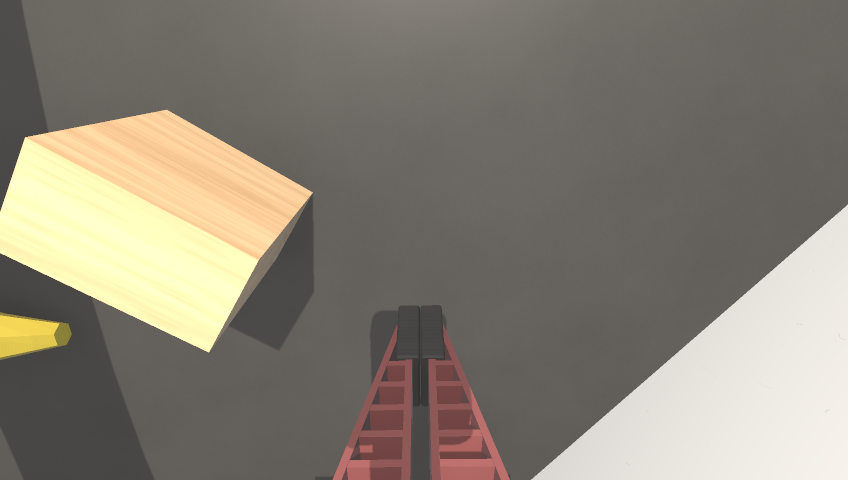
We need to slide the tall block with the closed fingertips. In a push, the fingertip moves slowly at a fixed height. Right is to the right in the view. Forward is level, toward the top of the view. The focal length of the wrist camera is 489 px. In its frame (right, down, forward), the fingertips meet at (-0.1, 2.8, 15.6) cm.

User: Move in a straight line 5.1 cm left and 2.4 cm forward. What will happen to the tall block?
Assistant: It slides along with almost no turn.

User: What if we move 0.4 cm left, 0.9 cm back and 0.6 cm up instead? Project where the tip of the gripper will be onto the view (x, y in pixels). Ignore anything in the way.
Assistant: (406, 363)

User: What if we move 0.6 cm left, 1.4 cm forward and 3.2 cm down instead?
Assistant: (402, 251)

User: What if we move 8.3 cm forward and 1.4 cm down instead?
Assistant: (419, 52)

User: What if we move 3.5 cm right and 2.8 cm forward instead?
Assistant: (535, 245)
